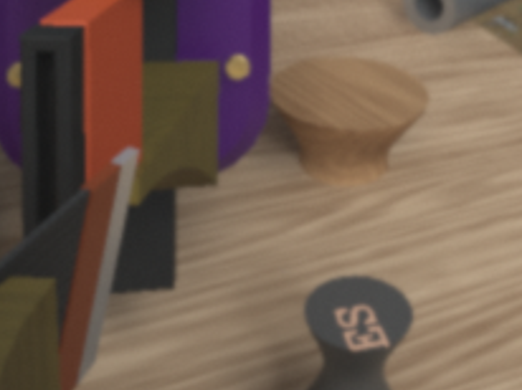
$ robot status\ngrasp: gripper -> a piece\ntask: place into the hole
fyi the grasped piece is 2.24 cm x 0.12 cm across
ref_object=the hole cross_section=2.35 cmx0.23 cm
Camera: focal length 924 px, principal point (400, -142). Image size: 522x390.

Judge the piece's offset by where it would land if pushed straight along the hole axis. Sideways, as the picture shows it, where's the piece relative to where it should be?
Too far right
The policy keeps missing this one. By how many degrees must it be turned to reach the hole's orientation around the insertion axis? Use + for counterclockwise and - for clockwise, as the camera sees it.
11°
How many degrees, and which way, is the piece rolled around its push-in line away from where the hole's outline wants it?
11° clockwise.
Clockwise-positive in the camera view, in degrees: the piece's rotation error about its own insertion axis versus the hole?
11°
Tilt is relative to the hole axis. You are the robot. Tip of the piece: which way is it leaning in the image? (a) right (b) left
a
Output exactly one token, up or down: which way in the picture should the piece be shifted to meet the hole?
up
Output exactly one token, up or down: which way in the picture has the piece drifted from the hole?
down
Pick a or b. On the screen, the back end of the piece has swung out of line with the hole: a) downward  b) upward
b
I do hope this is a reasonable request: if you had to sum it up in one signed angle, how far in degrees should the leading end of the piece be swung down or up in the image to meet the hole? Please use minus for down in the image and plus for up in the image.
+3°
